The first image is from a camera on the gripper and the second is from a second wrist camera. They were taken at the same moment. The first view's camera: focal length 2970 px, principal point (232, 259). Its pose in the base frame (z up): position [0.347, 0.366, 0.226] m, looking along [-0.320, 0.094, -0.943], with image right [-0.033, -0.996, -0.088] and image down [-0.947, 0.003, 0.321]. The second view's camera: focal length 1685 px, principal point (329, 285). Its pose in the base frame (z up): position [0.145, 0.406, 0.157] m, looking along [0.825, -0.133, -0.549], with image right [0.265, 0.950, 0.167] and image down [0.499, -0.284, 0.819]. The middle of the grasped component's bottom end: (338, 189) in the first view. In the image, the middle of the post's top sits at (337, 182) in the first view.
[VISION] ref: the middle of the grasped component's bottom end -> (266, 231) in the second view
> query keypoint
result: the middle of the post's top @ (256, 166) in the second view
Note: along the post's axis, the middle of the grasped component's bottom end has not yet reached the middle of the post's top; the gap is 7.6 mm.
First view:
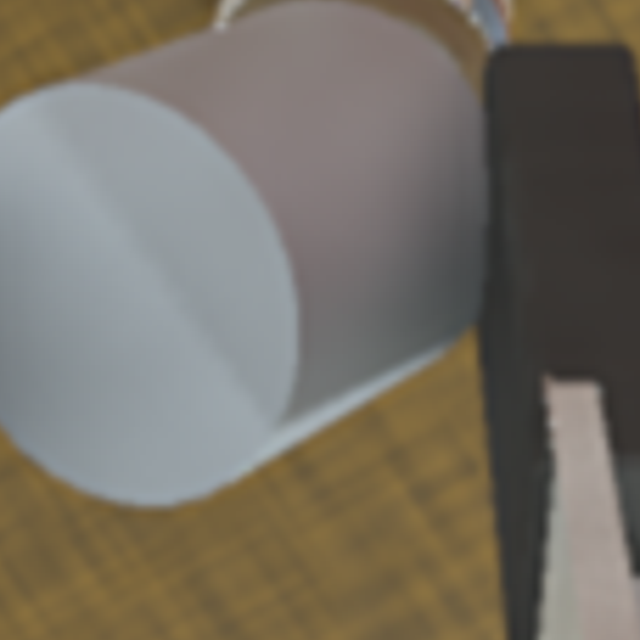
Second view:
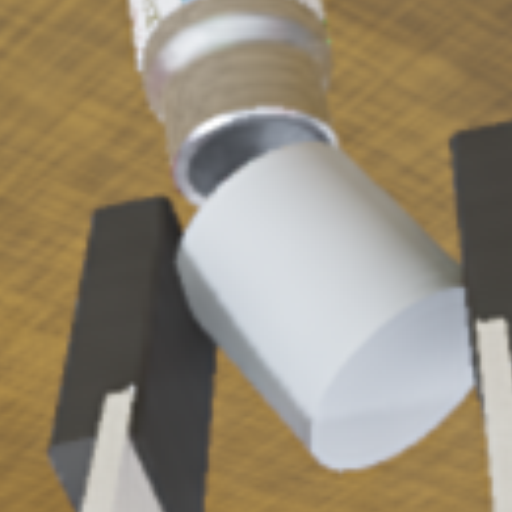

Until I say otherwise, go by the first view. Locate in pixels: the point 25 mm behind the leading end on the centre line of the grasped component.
(111, 297)
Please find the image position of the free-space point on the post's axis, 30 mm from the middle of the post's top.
(307, 343)
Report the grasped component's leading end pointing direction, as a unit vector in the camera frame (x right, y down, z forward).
[0.53, -0.26, 0.81]
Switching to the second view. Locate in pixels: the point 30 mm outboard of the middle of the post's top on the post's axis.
(298, 399)
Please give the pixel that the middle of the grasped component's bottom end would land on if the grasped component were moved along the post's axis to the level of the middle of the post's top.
(256, 177)
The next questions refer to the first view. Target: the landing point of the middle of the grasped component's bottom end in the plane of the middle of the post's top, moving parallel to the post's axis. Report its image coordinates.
(344, 154)
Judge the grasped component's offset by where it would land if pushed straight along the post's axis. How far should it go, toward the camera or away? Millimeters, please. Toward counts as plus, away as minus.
-2.0 mm
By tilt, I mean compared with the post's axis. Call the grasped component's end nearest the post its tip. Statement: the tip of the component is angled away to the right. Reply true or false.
true
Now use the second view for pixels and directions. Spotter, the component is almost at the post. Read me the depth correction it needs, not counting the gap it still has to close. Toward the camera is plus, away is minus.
+2.0 mm
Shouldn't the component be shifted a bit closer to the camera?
Yes
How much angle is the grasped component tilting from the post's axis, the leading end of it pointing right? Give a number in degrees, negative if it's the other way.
-27
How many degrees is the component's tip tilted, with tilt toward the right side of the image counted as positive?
-27°
